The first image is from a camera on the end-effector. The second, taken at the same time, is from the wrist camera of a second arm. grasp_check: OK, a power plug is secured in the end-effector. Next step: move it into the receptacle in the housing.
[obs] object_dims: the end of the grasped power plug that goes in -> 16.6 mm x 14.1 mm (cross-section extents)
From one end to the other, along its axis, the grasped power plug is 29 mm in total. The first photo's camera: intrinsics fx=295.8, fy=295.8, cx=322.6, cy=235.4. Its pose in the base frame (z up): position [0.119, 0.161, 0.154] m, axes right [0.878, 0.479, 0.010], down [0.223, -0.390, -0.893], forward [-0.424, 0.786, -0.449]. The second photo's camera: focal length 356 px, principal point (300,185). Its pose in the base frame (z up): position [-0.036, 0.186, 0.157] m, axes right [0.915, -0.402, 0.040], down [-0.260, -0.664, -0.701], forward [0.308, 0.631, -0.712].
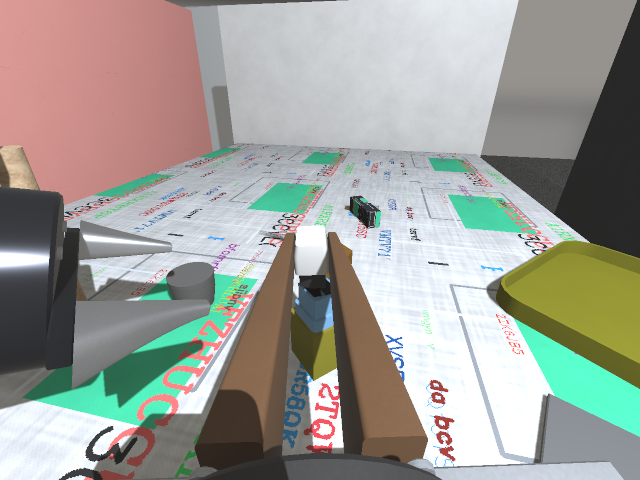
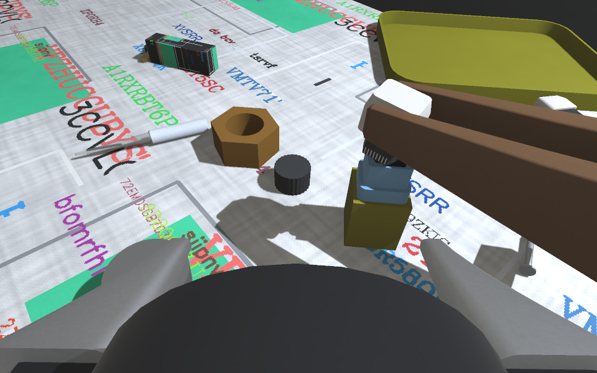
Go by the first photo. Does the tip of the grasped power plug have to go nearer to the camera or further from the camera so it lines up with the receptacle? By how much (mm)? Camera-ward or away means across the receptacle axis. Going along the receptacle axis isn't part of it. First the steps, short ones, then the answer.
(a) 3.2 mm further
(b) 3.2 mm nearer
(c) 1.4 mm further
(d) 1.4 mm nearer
The first photo: leading end at (312,278), receptacle at (319,286)
The second photo: leading end at (381,150), receptacle at (389,155)
Let g be the gap along the axis, d the offset away from the first photo's camera, and s the offset to the right in the first photo
s ≈ -3.7 mm
In the first photo it looks 4.6 mm out along the axis: 0.8 g + 0.59 d + 0.01 s = 4.6
In the second photo it looks -4.1 mm across the axis (right is positive): -0.96 d + 0.28 s = -4.1
Solving: g = 3.4 mm, d = 3.2 mm
=> b
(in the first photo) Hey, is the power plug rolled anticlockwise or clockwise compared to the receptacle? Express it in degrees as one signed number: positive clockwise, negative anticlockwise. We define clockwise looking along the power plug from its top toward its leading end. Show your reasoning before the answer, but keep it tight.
Across its leading end, its midline runs from (300,279) to (325,278)
Matched to the receptacle, that would run from (301,283) to (323,274)
So it's rolled about 31° clockwise
=> 31
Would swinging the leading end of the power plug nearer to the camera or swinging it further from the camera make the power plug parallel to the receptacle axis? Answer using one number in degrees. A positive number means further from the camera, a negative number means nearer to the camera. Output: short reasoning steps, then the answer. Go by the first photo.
If it were straight, the power plug would be seen about 55° from end-on
It's seen about 49° from end-on
Its top leans 55 - 49 = 6° nearer to the camera, so its leading end points further from the camera
=> -6
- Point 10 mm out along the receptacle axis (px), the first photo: (319,271)
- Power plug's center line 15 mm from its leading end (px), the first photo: (311,257)
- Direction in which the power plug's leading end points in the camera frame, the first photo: [0.01, 0.84, 0.54]
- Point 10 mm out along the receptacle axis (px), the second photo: (395,137)
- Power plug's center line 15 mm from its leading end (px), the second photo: (391,124)
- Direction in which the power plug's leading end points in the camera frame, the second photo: [-0.11, 0.64, 0.76]
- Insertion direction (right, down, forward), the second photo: [-0.04, 0.70, 0.71]
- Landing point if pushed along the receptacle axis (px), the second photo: (379,156)
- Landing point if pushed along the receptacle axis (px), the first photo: (312,283)
